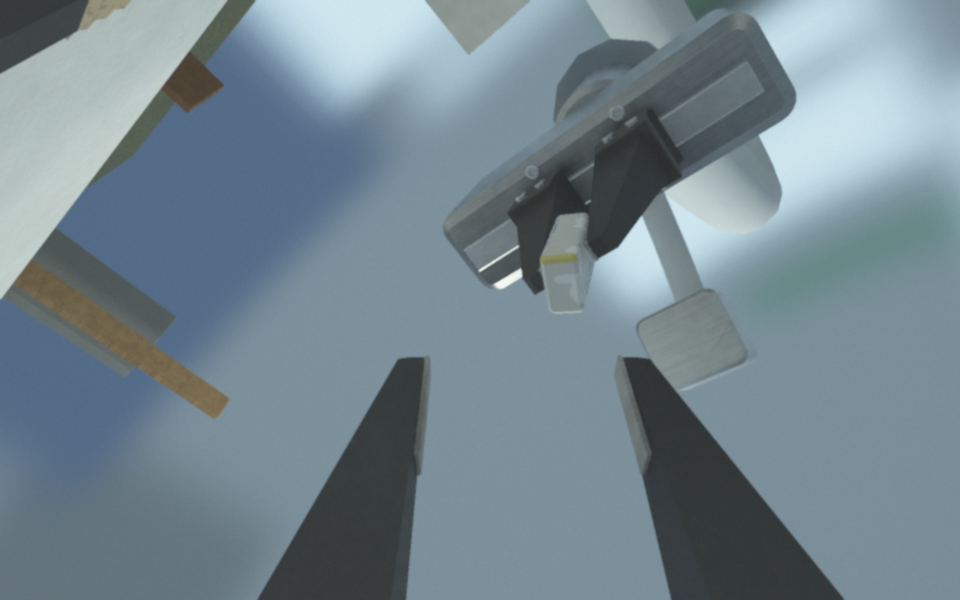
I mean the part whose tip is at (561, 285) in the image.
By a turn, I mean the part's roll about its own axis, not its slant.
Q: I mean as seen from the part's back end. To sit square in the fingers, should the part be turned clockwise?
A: yes
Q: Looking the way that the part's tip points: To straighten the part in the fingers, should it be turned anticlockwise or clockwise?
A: clockwise
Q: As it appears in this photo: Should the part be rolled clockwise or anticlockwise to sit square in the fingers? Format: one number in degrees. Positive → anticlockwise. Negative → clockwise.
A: +27
